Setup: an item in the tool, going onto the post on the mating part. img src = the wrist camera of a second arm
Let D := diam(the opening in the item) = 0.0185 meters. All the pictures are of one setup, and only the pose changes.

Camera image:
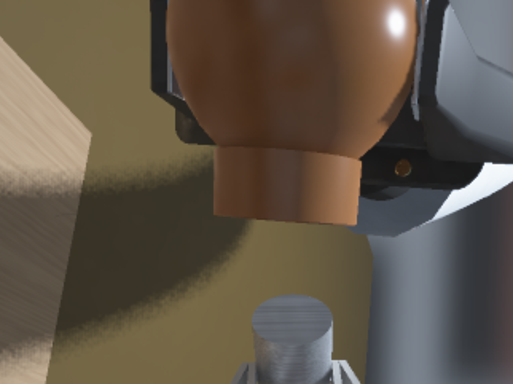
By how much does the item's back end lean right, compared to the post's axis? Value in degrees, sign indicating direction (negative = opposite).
5

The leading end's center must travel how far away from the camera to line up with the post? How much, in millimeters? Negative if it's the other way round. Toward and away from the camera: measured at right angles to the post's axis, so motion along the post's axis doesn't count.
2.1

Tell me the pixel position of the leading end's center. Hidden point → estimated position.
[285, 220]

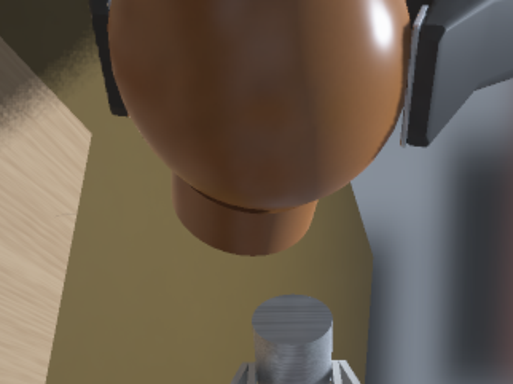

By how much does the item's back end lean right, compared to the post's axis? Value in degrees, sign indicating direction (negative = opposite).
10

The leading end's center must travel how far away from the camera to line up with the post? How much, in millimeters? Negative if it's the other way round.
-2.7

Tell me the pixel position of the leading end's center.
[243, 200]

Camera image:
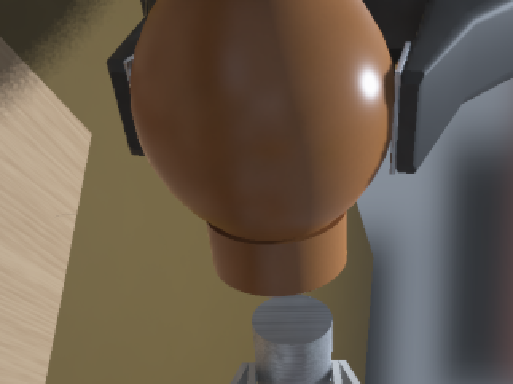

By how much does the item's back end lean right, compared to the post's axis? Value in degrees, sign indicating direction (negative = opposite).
-2

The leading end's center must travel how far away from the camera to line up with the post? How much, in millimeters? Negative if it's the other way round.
0.2

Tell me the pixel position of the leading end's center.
[280, 258]

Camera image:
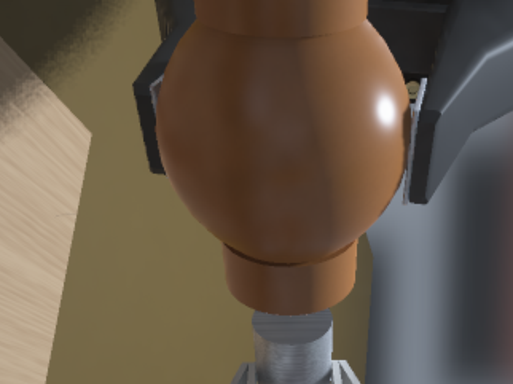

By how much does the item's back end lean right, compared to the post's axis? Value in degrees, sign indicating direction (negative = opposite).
0

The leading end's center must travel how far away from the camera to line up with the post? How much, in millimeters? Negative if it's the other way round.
0.0

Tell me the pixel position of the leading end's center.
[290, 276]

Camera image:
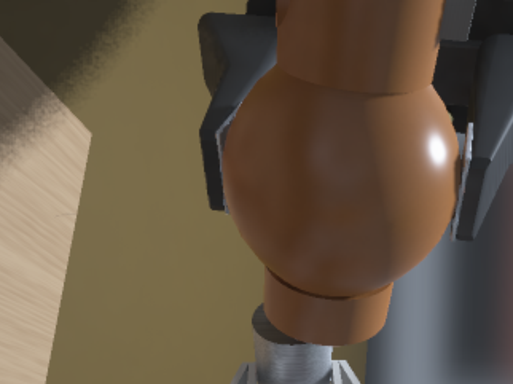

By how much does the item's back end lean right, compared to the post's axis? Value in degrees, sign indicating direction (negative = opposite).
5

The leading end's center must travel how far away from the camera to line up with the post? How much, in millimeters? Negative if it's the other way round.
0.6

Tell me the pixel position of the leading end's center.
[325, 308]

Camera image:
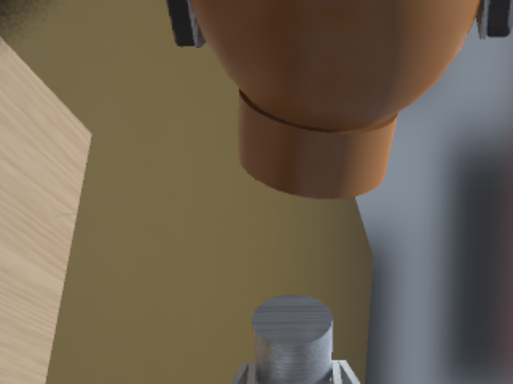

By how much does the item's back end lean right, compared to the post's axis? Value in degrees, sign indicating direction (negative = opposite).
7

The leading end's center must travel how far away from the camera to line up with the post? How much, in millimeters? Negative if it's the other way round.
-1.5

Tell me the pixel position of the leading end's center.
[312, 161]

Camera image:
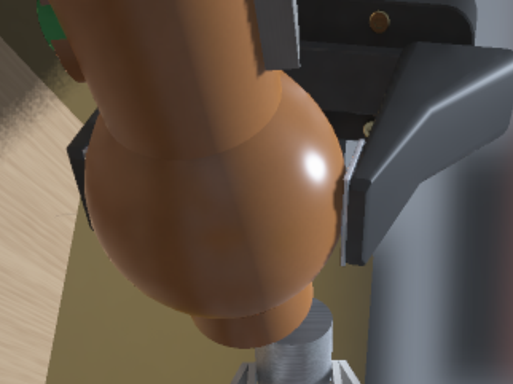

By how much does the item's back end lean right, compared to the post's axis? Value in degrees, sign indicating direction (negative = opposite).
-6

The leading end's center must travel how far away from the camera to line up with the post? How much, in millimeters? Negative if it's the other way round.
-1.1

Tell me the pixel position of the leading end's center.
[251, 295]

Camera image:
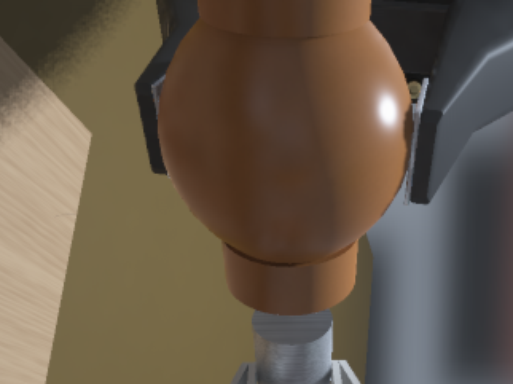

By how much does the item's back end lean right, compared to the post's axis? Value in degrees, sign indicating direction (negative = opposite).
1

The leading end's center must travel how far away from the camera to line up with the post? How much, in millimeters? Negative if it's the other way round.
0.0

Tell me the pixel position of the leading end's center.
[291, 276]
